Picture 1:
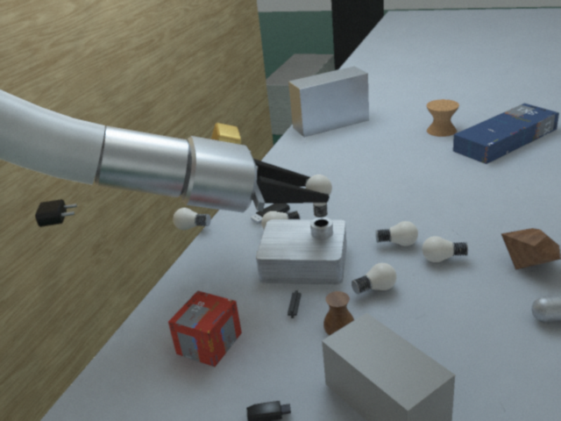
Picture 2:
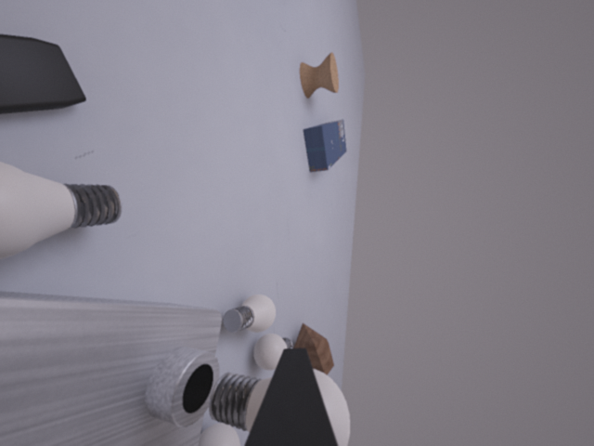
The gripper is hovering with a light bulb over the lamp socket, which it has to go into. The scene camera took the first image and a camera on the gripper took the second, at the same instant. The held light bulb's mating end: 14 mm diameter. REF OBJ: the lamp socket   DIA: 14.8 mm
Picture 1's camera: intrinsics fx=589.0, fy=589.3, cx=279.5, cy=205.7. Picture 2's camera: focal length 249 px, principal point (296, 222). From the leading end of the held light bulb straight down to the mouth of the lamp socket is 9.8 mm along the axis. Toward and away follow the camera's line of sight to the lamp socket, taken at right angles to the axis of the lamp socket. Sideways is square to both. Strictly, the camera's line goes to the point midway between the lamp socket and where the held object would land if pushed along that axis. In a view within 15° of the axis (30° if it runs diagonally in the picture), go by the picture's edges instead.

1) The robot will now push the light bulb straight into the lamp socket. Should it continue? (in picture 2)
Yes. It's lined up and straight, so guide it straight in.
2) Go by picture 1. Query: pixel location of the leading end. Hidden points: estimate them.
(320, 214)
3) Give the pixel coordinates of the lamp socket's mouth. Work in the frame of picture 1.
(321, 222)
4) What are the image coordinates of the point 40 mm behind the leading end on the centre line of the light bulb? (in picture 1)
(318, 178)
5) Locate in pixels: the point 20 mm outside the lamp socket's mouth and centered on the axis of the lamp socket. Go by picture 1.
(320, 205)
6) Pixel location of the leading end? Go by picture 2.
(222, 395)
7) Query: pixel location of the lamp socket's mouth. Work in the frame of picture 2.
(199, 387)
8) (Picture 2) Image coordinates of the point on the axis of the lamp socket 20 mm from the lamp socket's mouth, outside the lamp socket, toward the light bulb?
(247, 401)
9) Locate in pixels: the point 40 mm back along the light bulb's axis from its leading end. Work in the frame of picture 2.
(340, 428)
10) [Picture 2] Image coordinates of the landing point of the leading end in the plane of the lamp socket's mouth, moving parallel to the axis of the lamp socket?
(199, 388)
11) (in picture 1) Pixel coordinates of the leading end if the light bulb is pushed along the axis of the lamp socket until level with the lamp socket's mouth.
(321, 223)
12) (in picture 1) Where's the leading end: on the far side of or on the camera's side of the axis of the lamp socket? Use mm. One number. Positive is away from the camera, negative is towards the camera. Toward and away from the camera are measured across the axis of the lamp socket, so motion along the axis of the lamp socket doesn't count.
-0.3
